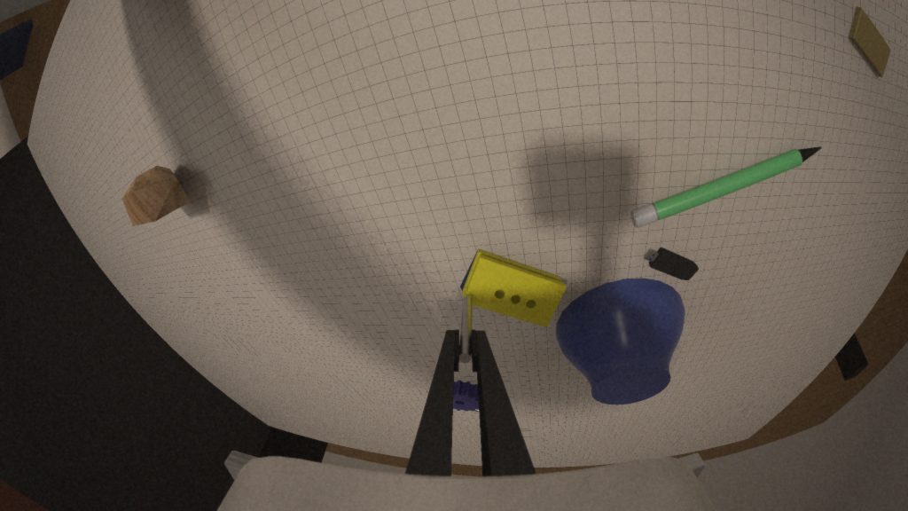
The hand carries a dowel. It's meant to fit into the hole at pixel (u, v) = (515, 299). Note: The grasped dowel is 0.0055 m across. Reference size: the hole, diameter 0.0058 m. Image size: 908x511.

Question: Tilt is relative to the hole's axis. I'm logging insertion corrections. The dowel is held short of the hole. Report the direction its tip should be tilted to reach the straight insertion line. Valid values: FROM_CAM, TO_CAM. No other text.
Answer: FROM_CAM
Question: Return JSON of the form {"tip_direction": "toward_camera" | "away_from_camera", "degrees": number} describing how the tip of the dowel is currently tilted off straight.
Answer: {"tip_direction": "toward_camera", "degrees": 3}
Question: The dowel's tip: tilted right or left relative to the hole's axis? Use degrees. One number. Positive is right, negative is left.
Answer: +3
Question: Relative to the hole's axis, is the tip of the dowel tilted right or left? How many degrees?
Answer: 3 degrees right
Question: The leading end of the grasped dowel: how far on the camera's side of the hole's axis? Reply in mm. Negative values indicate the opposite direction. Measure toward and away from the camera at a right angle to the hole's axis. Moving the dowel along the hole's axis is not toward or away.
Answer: +9
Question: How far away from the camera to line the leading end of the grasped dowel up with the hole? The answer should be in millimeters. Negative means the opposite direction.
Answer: +9
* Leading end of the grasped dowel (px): (467, 300)
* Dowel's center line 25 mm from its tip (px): (466, 322)
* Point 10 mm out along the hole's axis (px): (518, 306)
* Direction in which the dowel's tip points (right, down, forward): [0.06, -0.35, 0.94]
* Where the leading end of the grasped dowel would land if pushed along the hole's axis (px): (467, 296)
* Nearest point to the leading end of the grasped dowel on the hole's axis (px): (517, 303)
